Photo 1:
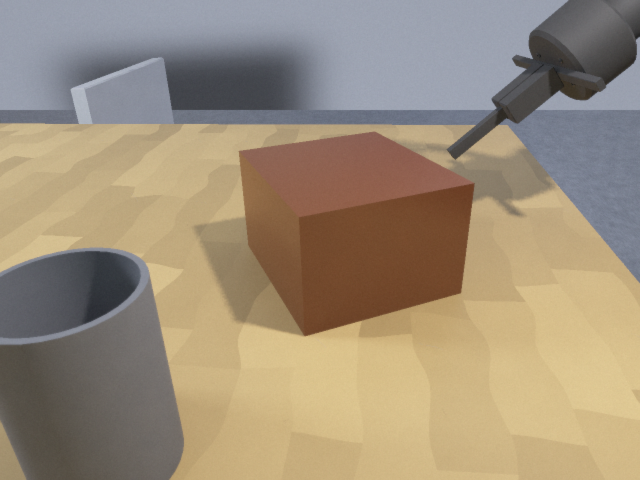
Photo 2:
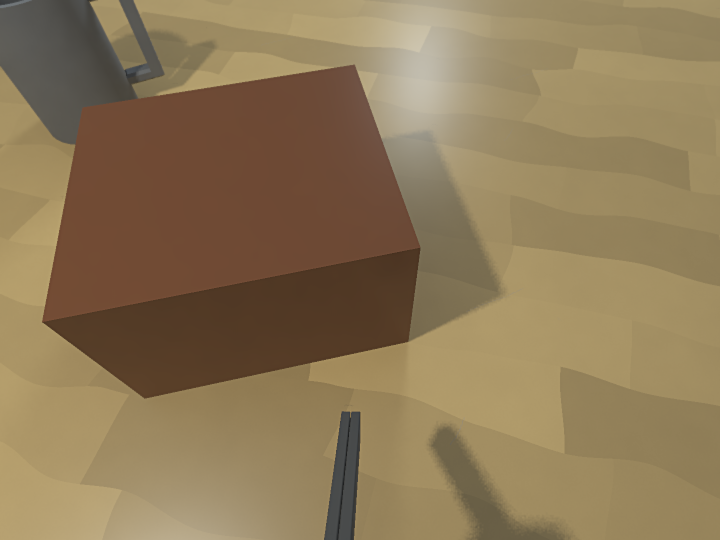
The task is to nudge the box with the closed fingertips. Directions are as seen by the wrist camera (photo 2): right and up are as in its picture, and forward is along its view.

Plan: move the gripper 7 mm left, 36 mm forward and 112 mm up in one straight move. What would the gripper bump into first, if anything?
The box

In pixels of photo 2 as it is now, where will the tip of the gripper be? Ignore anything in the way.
(335, 137)
